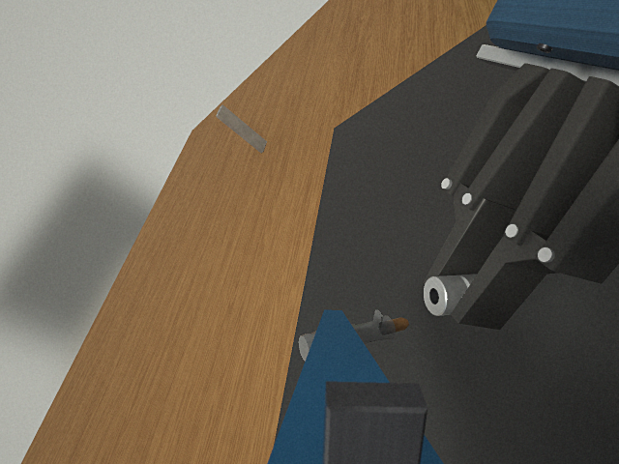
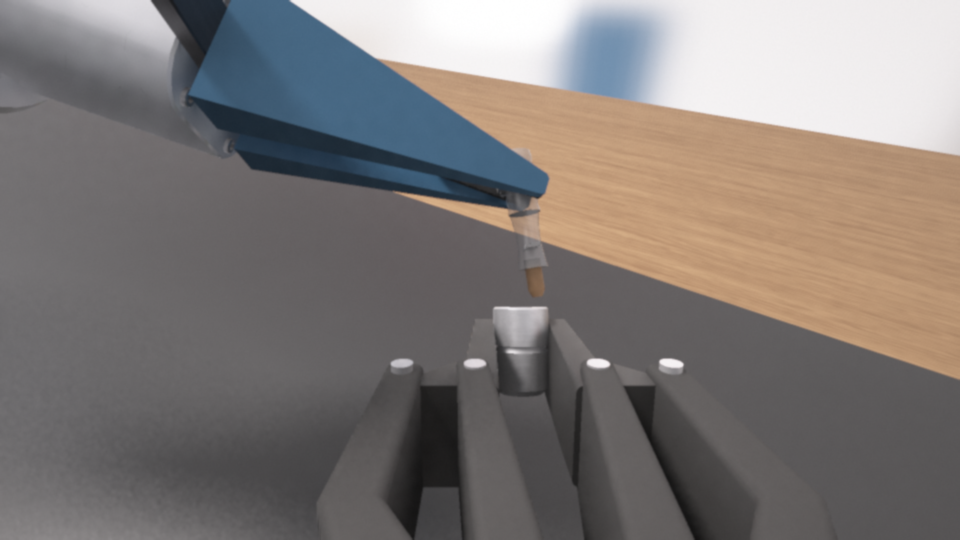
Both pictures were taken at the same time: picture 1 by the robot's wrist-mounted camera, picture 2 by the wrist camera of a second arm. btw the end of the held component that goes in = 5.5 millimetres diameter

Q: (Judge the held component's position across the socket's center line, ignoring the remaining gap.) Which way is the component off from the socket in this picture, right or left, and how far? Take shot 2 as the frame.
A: Right, 5 mm
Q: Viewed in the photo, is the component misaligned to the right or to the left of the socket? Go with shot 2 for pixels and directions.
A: Right
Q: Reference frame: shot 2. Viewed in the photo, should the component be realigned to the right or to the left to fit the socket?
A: Left
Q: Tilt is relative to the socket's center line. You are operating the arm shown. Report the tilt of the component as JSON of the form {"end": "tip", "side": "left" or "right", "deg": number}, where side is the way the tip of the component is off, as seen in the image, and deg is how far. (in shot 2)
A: {"end": "tip", "side": "right", "deg": 8.6}
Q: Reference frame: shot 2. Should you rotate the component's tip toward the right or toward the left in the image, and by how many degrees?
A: Toward the left, 8.6°
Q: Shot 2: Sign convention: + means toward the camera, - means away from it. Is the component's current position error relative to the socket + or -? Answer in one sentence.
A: The error is -.
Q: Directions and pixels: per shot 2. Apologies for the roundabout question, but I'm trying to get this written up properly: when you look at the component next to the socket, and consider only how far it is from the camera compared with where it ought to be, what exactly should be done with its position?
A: Move it closer to the camera
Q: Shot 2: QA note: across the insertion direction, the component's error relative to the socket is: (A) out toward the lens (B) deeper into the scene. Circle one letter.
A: B
